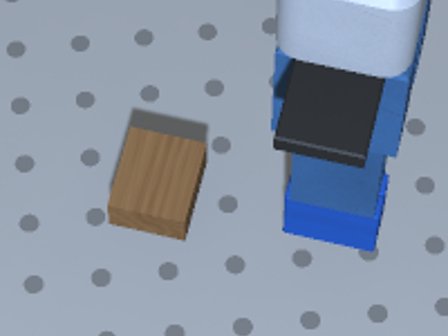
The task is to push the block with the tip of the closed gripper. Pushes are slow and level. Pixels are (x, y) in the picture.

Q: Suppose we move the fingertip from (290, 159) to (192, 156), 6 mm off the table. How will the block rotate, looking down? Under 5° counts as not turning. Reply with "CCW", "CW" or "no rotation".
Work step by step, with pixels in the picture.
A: In the picture, it goes mostly left.
The center of mass is at (157, 183).
The push's line passes above the center of mass.
Pushing left, above the center of mass, turns it counterclockwise.
Answer: CCW
